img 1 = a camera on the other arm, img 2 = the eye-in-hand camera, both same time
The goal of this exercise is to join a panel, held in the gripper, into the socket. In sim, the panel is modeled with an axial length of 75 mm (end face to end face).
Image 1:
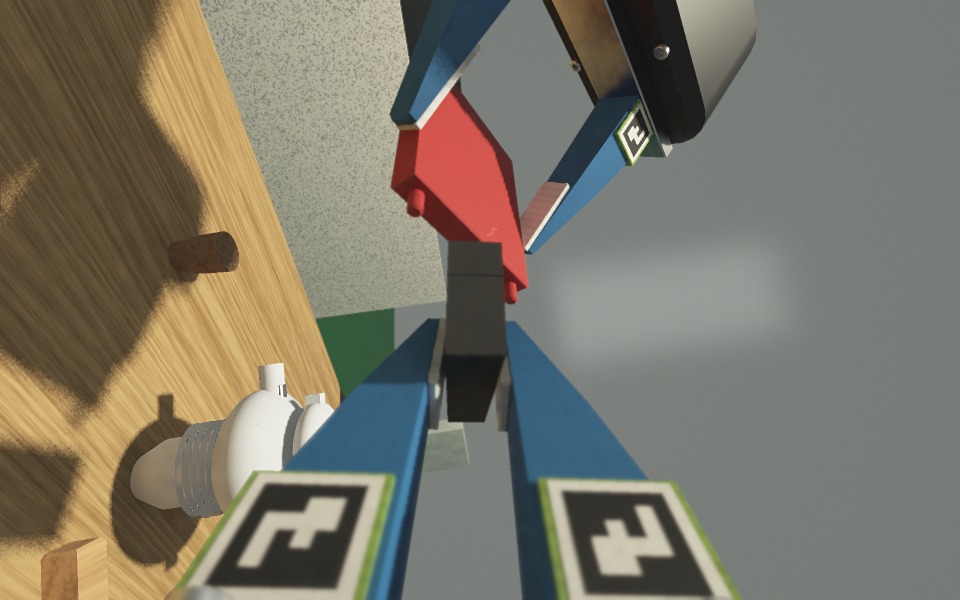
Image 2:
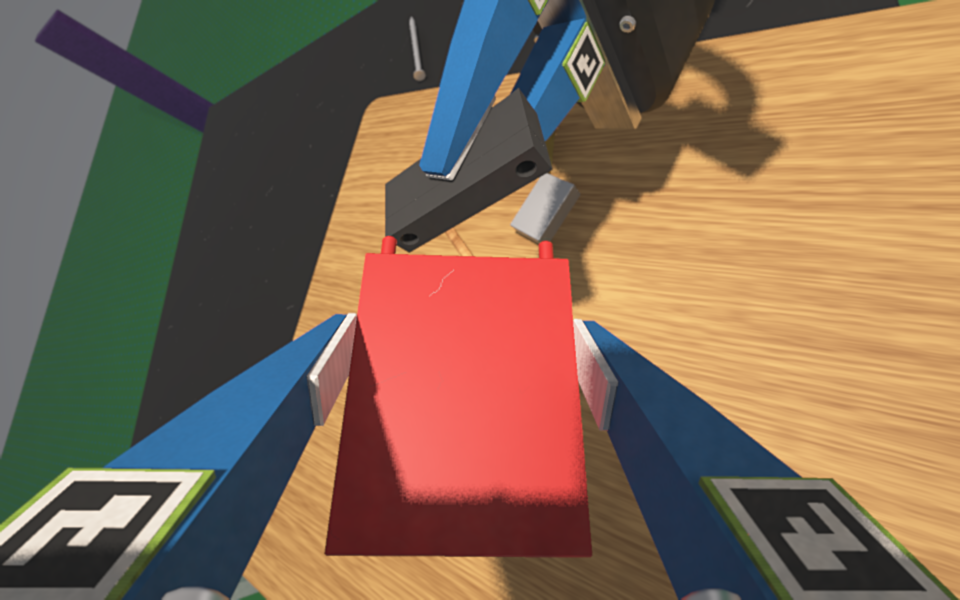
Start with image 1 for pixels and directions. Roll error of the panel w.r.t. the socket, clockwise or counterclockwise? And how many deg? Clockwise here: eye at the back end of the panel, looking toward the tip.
clockwise, 38°
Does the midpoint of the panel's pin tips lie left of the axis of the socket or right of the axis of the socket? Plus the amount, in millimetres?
left, 0.2 mm
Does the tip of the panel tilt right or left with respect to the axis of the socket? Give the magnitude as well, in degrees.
right, 1°
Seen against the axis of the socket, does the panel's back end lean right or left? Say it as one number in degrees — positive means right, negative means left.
-1
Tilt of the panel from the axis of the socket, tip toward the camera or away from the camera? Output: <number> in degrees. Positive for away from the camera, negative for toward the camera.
-9
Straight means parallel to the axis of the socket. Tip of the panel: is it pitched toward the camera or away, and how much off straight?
Toward, 9°
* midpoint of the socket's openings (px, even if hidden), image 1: x=469, y=304
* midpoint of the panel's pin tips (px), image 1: x=469, y=263
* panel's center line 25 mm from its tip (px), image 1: x=468, y=202
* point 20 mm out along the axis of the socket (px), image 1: x=469, y=240
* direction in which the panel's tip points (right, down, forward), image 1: [0.03, 0.79, -0.61]
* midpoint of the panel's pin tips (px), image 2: x=468, y=241
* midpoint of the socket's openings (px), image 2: x=462, y=207
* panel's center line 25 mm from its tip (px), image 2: x=465, y=325
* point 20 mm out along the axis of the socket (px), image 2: x=469, y=263
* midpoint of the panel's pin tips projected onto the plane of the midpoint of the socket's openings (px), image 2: x=463, y=207
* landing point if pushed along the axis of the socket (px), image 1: x=469, y=304
